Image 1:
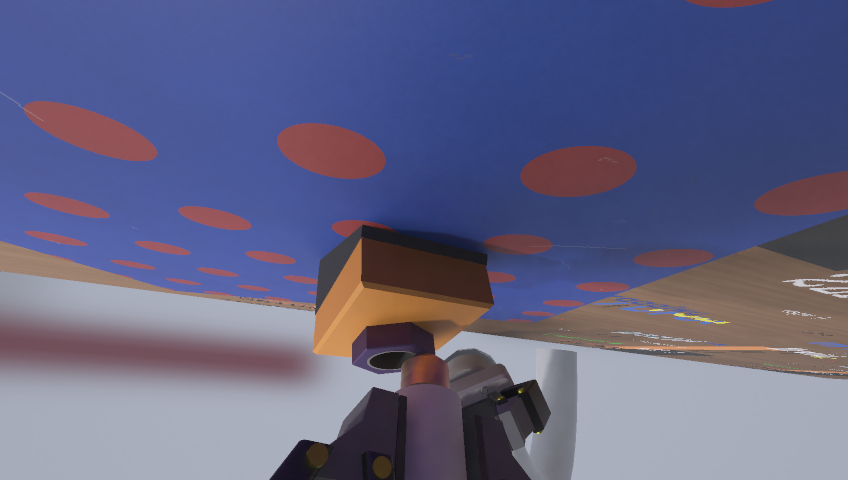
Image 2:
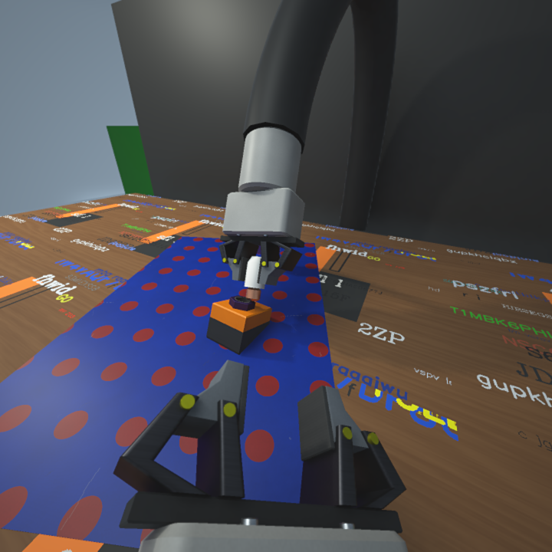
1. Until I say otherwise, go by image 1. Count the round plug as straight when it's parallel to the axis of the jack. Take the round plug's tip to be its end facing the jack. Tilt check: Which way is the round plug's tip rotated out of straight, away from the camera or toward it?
The tip is rotated 13° away from the camera.

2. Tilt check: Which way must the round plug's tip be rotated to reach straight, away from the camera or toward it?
The tip must be rotated 13° toward the camera.

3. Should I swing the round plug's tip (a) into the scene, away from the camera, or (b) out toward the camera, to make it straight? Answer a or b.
b

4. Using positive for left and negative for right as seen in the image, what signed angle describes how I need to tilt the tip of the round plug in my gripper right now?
5°

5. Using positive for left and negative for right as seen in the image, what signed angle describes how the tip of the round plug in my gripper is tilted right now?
-5°

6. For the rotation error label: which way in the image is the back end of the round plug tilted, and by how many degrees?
Left, 5°

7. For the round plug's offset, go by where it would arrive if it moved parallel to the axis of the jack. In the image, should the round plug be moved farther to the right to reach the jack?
No

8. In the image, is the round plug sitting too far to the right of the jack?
Yes

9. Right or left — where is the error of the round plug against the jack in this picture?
Right
